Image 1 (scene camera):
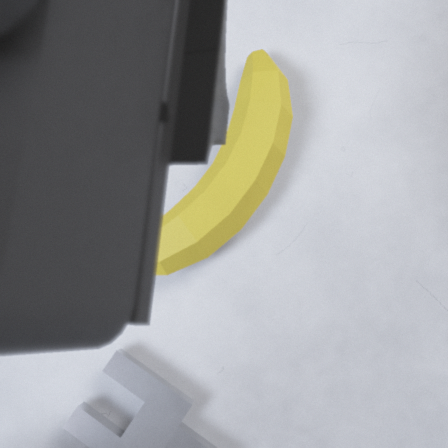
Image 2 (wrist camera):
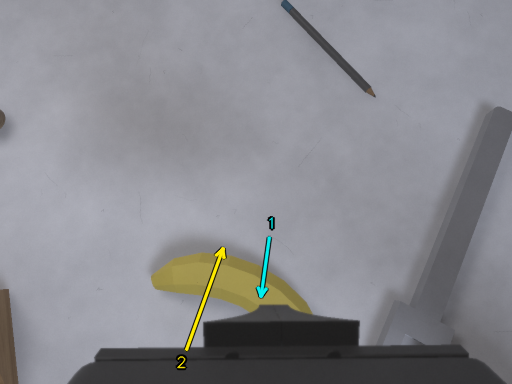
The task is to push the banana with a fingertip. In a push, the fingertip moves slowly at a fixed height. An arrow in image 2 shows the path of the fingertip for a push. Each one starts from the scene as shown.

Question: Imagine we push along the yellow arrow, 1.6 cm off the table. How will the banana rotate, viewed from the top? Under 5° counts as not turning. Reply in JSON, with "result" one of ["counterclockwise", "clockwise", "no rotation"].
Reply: {"result": "clockwise"}

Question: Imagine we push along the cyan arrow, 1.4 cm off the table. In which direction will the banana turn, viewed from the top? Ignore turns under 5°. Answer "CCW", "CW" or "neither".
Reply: CW
